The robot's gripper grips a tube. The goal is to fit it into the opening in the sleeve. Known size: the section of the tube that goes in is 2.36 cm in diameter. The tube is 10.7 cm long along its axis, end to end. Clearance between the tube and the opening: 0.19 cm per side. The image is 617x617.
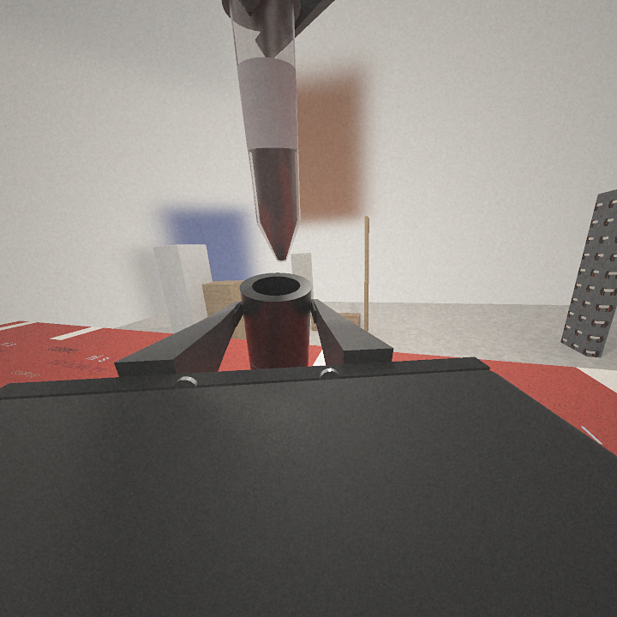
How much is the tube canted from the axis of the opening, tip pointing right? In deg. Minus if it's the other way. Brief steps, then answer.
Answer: Tip at [281, 260]
50 mm back along its center line: [273, 158]
If it were straight, that would be at [279, 158]
The difference has a component of 5.2 px left
At about 2.12 px/mm, that's 5.2 / 2.12 = 2.5 mm
Its back end leans asin(2.5 / 50) = 3° that way, so its tip points right
Answer: 3
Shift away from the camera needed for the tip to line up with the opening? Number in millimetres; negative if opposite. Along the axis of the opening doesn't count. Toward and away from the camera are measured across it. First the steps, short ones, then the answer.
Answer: Tip at [281, 260], opening at [276, 285]
Gap along the axis ≈ 11.1 mm
Pushed straight in, it lands at [282, 278]
Its miss has a component of 6.9 px away from the camera
Scale that way ≈ 0.65 px/mm
Offset = 6.9 / 0.65 = 10.6 mm
Answer: -10.6
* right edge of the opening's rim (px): [300, 284]
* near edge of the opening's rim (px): [276, 295]
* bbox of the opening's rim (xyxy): [252, 276, 300, 295]
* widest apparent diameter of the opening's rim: 48 px
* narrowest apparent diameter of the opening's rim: 19 px
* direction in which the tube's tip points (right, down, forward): [0.01, 0.86, 0.51]
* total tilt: 3 degrees
